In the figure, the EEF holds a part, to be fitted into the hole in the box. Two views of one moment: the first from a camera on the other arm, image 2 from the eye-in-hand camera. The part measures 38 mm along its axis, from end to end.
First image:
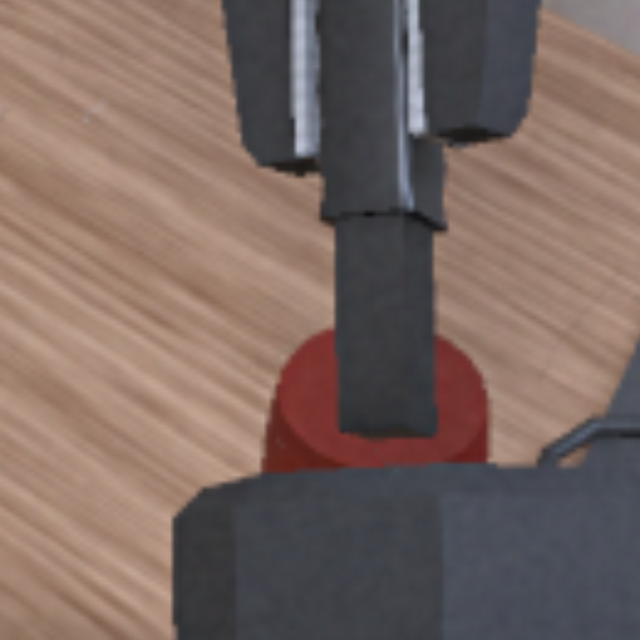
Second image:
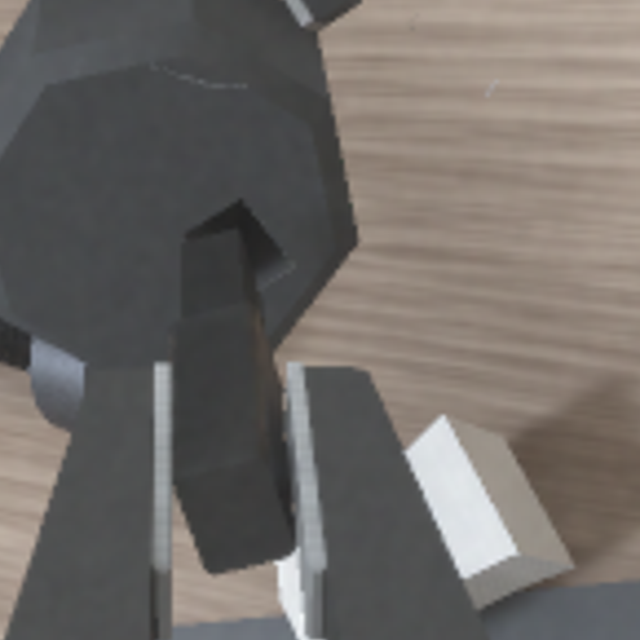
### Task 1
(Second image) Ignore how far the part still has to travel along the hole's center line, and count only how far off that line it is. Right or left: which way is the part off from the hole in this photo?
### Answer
It's off to the left.

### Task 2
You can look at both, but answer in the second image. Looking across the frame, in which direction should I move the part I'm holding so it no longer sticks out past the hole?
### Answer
To the right.

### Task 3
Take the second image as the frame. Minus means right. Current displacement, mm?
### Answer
2 mm

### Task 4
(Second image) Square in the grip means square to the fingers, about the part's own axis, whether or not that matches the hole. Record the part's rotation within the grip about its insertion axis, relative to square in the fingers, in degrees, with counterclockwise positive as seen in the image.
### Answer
+16°

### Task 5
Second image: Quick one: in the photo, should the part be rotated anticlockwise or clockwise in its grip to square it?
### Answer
It should be rotated clockwise in its grip.

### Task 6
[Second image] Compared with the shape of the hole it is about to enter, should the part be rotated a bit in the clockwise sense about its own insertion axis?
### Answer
No

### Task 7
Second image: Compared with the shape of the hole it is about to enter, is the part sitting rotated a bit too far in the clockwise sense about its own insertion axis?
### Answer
Yes

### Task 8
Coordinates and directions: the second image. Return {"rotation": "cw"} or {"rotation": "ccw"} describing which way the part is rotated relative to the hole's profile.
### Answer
{"rotation": "cw"}
